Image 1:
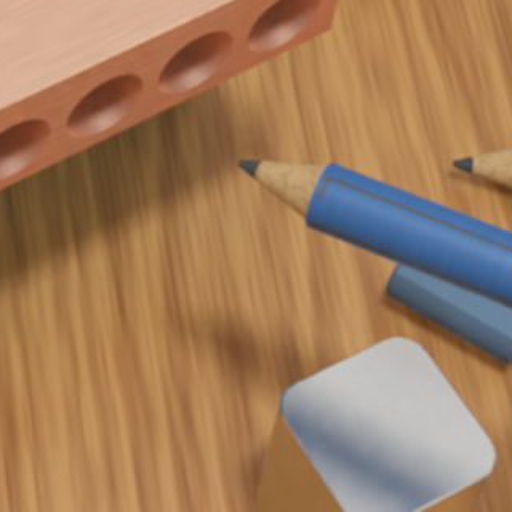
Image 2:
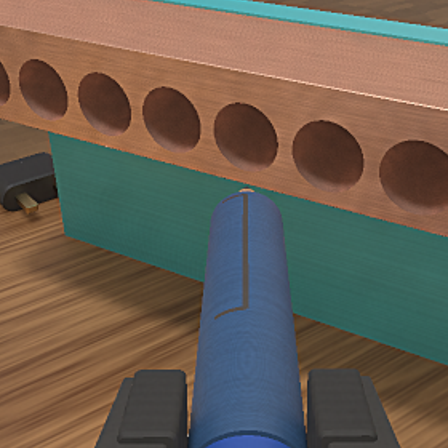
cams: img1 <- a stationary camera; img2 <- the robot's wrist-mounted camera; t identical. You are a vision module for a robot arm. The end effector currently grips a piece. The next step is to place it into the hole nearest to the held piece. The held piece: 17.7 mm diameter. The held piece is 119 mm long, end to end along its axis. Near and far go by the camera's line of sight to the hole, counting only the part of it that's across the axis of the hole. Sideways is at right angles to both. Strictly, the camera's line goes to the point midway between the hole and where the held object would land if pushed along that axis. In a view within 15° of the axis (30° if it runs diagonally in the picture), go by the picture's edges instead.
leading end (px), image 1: (239, 162)
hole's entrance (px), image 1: (195, 62)
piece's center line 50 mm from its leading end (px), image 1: (421, 234)
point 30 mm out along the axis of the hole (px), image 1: (259, 144)
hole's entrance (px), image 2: (327, 157)
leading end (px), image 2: (246, 189)
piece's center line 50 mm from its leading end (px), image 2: (246, 279)
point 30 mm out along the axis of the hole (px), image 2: (281, 200)
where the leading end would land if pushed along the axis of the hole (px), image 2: (300, 142)
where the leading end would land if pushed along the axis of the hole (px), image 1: (168, 70)
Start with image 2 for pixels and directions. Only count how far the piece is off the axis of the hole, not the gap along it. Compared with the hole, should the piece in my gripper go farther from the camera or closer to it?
It should go closer to the camera.
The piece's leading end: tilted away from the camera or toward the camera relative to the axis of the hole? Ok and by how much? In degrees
away, 26°
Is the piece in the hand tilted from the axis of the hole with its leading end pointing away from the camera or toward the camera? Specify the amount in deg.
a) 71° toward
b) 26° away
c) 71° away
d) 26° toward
b
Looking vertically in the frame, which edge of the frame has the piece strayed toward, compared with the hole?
The top edge
